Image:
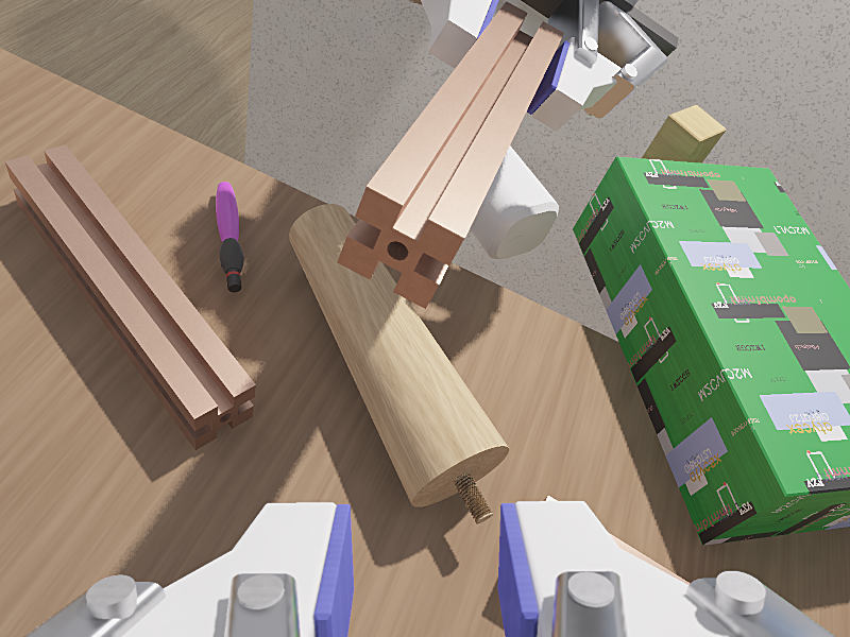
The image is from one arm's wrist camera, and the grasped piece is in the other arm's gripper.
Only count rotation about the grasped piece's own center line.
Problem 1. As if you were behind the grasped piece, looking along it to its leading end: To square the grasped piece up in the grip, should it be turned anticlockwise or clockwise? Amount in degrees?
Anticlockwise, 8°
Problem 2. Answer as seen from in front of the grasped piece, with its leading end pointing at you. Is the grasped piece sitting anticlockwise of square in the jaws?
Yes
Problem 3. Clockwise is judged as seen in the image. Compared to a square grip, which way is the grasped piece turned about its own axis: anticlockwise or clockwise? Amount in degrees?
Anticlockwise, 8°
